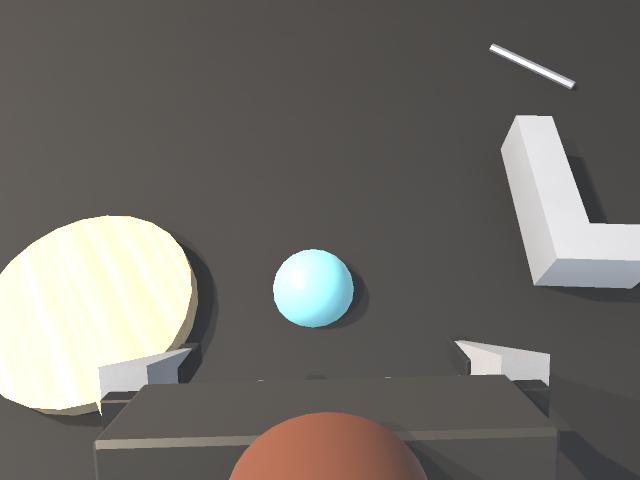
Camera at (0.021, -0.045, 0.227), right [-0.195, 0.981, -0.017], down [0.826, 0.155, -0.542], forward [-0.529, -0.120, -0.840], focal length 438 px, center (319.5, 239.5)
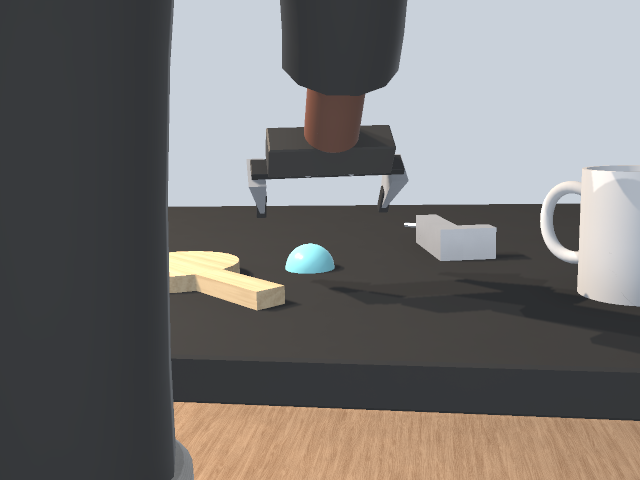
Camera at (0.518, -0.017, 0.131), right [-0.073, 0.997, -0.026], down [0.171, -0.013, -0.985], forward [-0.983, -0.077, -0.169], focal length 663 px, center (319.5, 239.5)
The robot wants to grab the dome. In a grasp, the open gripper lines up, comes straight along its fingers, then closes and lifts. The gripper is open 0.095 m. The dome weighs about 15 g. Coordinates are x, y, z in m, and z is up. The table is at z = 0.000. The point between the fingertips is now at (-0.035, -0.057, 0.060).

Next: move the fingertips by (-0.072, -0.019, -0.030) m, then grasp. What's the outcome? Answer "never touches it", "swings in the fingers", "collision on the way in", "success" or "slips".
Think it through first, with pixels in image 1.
Open fingertips: (227, 236) and (403, 231)
Their height above the table: 0.030 m
Way in: clear.
Between the pads: nothing. They close 0.011 m to the side of it.
Answer: never touches it

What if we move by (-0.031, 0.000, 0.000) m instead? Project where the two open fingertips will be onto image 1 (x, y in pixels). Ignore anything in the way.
(226, 284) and (448, 278)

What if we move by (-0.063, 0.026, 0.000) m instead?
(302, 231) and (508, 225)

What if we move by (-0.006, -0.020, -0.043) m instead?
(187, 361) and (383, 356)

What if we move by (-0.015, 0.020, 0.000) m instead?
(261, 326) and (497, 320)

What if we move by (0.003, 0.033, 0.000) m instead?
(281, 378) and (532, 371)

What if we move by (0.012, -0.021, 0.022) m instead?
(115, 355) and (394, 347)

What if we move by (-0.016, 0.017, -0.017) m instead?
(260, 338) and (477, 332)
